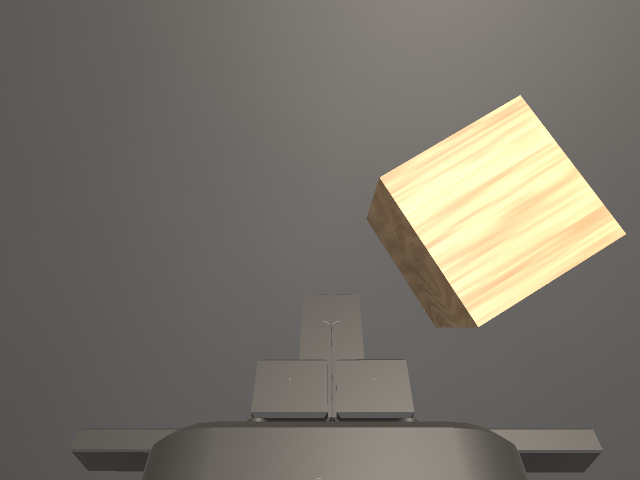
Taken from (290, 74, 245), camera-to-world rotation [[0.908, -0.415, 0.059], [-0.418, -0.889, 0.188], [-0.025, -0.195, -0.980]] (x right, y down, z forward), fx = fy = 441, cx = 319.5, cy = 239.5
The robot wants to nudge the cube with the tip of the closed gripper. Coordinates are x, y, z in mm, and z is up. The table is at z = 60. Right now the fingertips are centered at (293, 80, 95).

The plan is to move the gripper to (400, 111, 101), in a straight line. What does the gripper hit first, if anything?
The cube
